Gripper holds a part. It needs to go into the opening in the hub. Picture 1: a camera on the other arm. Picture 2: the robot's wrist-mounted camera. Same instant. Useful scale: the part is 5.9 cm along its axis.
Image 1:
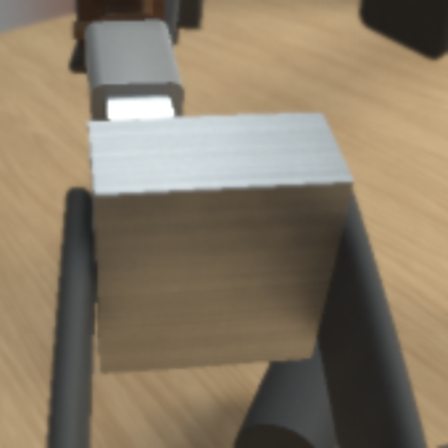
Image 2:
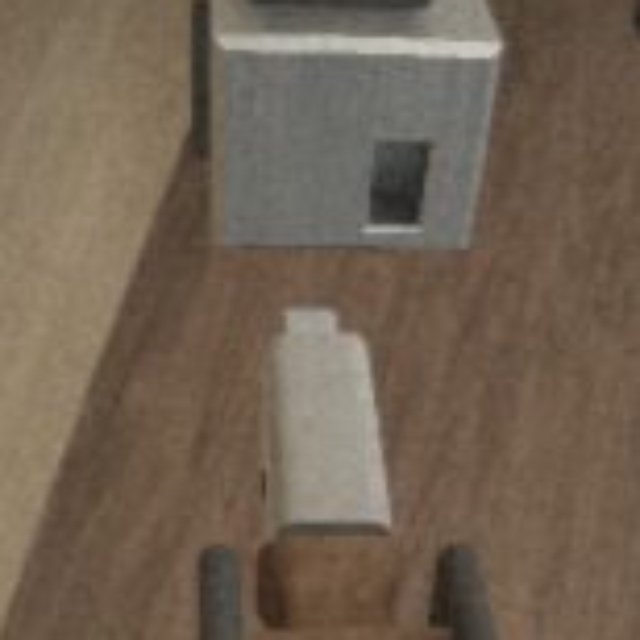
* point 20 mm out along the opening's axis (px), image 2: (419, 289)
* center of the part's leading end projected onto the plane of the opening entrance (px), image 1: (160, 244)
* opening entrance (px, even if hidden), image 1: (166, 174)
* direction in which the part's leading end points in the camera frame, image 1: [0.07, 0.68, -0.73]
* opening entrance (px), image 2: (398, 188)
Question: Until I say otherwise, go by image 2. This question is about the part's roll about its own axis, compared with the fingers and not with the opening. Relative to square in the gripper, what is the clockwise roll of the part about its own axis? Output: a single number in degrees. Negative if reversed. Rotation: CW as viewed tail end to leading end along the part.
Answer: 0
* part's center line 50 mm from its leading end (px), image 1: (119, 3)
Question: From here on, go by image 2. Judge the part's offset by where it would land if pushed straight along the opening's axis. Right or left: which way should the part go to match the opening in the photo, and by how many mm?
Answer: Right, 13.1 mm
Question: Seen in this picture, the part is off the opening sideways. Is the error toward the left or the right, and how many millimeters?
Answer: Toward the left, 13.1 mm
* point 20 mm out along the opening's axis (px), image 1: (151, 96)
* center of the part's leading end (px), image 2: (307, 347)
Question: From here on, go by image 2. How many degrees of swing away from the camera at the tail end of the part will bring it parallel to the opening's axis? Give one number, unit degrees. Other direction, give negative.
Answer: 0
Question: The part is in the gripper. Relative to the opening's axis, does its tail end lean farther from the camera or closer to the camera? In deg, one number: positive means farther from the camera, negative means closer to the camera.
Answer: 0
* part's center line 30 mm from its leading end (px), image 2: (327, 569)
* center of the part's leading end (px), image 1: (141, 130)
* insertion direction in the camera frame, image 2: [0.00, -0.81, 0.59]
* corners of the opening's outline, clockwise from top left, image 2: (376, 144), (431, 146), (419, 230), (367, 228)
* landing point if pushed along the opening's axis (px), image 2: (290, 189)
